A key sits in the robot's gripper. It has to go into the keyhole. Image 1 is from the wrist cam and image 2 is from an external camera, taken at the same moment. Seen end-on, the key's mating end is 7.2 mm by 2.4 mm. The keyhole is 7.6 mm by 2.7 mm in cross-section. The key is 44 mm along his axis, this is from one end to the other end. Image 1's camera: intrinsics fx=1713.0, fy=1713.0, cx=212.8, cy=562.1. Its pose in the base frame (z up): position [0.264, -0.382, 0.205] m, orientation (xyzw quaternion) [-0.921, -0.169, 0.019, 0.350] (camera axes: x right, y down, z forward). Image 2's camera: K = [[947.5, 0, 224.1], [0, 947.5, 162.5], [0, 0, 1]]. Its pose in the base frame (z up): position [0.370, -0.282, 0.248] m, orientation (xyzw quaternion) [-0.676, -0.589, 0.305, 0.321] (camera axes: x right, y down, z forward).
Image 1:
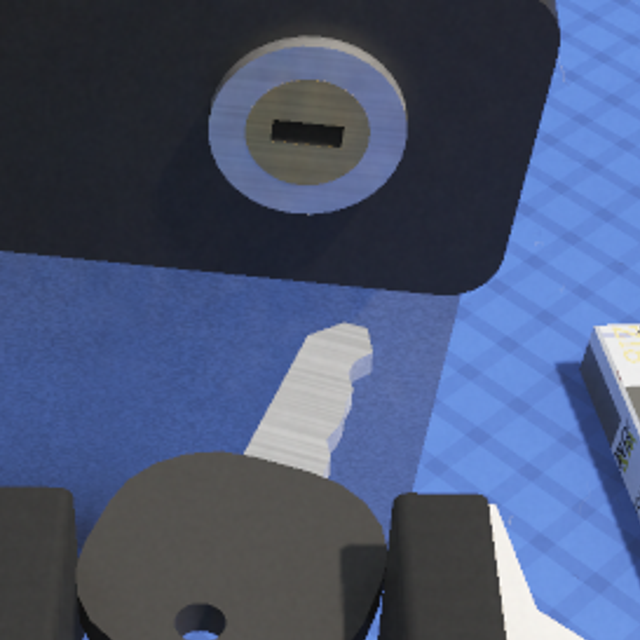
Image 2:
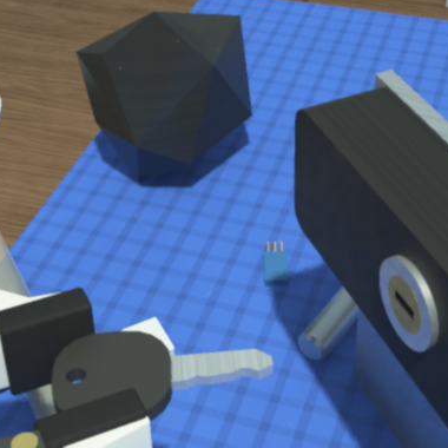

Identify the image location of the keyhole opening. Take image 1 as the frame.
(307, 133)

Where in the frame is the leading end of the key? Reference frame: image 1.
(354, 335)

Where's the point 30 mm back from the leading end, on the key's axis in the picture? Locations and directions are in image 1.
(240, 558)

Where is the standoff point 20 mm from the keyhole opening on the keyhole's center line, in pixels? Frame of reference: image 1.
(303, 253)

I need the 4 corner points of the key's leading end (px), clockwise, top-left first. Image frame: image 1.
(344, 322), (367, 328), (365, 348), (342, 342)

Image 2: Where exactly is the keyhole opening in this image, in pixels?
(404, 304)

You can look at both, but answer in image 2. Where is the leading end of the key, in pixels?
(272, 364)

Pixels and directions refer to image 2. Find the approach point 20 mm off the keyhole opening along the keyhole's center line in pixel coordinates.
(321, 333)

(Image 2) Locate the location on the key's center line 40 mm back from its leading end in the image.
(71, 382)

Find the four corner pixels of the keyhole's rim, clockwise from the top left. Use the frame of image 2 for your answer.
(395, 288), (414, 311), (413, 320), (394, 297)

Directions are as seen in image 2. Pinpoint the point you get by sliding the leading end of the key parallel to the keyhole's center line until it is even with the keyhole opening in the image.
(417, 313)

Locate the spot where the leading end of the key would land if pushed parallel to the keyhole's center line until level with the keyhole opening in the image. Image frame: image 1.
(355, 122)

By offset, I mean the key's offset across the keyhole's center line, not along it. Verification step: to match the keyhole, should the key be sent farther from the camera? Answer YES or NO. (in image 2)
YES

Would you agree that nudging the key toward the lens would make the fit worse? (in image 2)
Yes

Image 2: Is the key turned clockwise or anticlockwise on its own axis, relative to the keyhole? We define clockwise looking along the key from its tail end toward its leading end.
Anticlockwise

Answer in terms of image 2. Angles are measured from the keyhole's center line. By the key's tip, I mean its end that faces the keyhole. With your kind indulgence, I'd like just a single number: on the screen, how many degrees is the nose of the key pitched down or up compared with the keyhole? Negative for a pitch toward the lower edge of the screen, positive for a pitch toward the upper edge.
-14.0°

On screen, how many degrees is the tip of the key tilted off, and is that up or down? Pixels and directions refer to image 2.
14.0°, down

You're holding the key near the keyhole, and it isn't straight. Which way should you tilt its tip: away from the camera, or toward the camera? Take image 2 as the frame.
away

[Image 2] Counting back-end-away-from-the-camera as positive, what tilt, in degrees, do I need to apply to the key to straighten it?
-11.4 degrees
